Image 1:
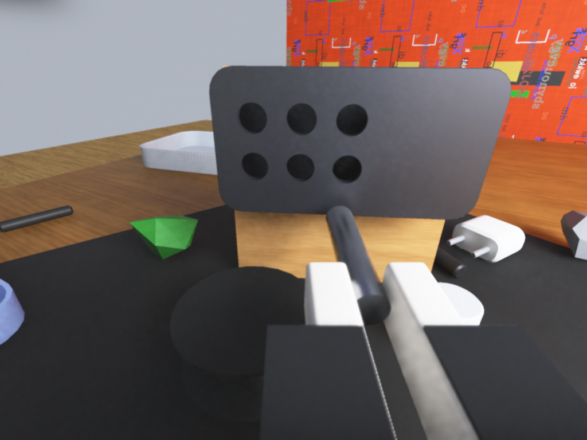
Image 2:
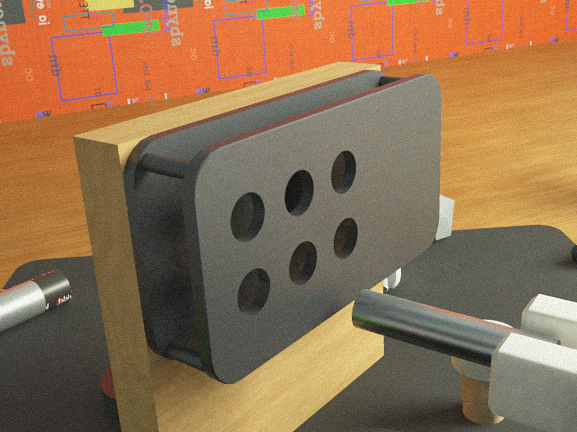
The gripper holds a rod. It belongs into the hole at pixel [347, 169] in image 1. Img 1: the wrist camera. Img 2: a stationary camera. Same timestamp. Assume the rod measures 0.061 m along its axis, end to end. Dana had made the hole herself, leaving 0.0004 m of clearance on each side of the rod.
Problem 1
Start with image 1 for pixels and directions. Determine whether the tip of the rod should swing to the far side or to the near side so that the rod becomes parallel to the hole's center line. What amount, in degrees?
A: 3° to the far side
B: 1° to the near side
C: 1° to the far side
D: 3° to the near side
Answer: A
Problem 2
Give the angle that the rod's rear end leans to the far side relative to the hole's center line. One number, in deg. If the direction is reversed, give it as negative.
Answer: +3
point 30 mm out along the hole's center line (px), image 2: (429, 258)
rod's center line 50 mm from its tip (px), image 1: (361, 286)
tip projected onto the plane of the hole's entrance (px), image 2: (343, 302)
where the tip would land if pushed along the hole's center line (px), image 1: (337, 211)
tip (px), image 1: (338, 217)
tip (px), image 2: (361, 308)
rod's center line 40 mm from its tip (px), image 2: (480, 341)
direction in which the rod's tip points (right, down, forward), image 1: [-0.01, -0.48, 0.88]
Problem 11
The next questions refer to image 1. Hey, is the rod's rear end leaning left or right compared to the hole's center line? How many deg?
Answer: right, 4°
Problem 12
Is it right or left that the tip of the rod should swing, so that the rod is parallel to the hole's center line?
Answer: right
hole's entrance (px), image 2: (345, 238)
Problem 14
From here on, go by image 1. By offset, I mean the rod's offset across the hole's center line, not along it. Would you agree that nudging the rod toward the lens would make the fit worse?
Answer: No
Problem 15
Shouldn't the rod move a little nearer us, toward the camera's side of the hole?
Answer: Yes
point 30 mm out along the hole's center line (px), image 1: (354, 192)
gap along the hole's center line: 7.0 mm
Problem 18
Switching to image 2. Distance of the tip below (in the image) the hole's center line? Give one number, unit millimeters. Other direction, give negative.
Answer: +20.4
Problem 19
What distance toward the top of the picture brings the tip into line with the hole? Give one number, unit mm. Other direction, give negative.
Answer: +20.4
